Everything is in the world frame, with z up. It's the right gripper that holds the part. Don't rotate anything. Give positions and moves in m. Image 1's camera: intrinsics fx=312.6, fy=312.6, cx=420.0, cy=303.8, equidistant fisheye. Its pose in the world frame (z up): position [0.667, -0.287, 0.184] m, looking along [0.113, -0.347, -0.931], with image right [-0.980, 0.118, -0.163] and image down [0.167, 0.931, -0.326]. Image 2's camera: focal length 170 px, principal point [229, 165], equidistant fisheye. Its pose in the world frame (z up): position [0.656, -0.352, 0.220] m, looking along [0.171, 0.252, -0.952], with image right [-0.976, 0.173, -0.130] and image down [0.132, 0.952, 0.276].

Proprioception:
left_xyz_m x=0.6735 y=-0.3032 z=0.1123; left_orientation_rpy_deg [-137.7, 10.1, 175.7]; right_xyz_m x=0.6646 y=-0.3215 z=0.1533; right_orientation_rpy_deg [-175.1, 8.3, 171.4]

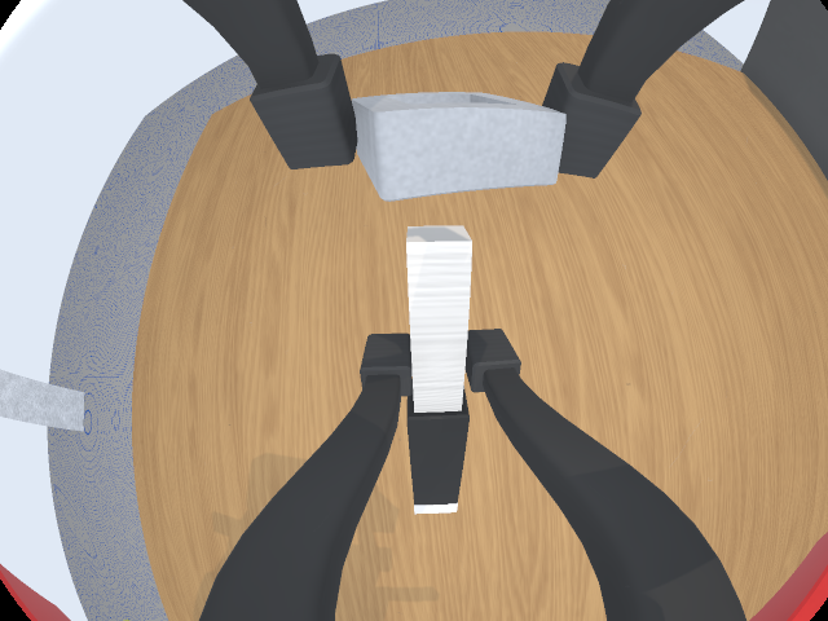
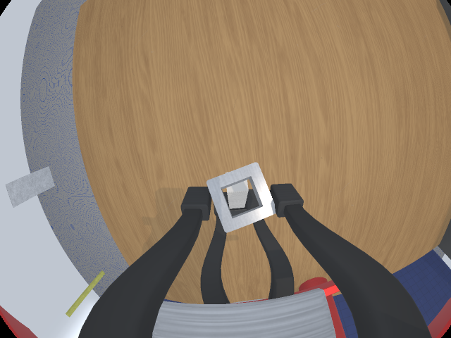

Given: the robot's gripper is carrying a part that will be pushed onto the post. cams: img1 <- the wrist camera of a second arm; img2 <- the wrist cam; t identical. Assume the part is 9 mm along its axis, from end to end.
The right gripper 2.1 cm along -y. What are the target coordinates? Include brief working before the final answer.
Now at x=0.6646 y=-0.3215 z=0.1533
Move by x=0.0000 y=-0.0210 z=0.0000
x: 0.6646 + 0.0000 = 0.6646
y: -0.3215 - 0.0210 = -0.3425
z: 0.1533 + 0.0000 = 0.1533
So: x=0.6646 y=-0.3425 z=0.1533
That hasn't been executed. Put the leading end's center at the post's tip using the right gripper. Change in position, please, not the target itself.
x=0.0033 y=-0.0010 z=-0.0190
